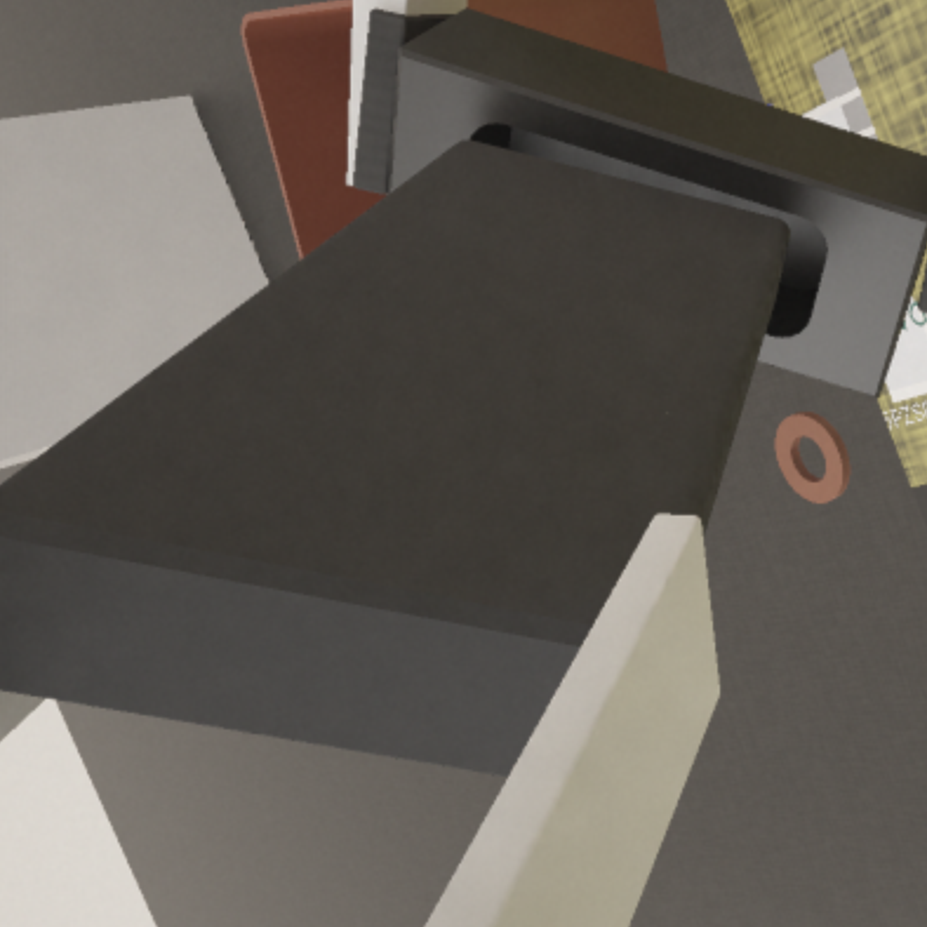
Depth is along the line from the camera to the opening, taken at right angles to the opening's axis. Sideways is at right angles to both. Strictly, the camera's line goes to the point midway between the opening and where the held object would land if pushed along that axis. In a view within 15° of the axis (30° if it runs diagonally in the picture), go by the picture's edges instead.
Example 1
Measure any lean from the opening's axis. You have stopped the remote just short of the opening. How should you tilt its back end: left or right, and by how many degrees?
Left, 2°

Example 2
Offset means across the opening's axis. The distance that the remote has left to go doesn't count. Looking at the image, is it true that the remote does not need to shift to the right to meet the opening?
No

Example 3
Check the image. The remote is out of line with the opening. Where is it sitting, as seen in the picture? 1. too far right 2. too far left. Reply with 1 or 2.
2

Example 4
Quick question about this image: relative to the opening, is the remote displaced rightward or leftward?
It's displaced leftward.

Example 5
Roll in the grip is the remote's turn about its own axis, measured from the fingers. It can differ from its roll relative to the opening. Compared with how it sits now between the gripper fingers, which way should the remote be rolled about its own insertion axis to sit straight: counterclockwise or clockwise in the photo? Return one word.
counterclockwise

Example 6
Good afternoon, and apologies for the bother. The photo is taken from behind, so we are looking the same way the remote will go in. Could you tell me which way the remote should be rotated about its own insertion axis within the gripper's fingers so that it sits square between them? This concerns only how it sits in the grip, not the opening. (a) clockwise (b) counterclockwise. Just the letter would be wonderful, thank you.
b

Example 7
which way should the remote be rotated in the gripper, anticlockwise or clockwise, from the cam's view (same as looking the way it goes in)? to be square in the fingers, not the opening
anticlockwise

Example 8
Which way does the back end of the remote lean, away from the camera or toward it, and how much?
Toward the camera, 10 degrees.

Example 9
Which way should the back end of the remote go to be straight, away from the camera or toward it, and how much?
Away from the camera, 10 degrees.

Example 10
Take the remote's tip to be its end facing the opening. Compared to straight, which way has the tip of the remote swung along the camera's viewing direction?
Away from the camera
